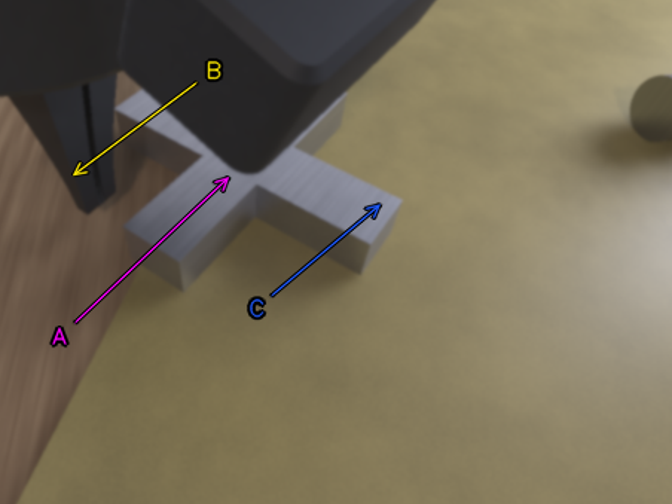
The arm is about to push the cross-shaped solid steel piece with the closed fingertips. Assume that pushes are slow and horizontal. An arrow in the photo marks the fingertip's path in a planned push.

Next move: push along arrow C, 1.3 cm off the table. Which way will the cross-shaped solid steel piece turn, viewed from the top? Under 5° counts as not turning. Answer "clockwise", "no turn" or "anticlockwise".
anticlockwise
